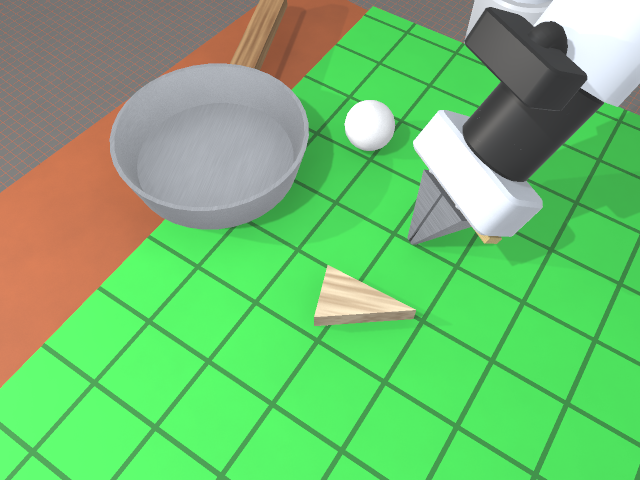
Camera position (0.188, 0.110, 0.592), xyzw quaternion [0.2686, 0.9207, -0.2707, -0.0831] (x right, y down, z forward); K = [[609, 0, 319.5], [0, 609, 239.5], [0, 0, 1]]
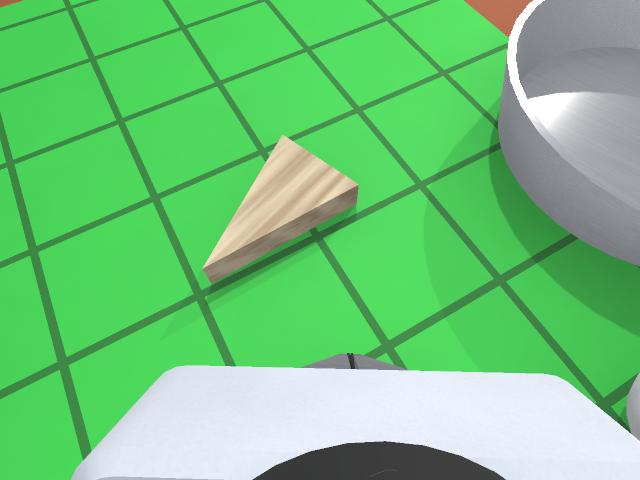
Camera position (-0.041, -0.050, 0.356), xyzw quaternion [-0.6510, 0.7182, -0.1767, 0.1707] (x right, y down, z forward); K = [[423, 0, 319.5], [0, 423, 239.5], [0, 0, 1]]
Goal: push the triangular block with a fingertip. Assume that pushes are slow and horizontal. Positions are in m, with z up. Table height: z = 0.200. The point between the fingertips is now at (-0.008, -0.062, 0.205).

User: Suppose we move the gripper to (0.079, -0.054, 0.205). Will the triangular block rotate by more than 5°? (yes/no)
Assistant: yes
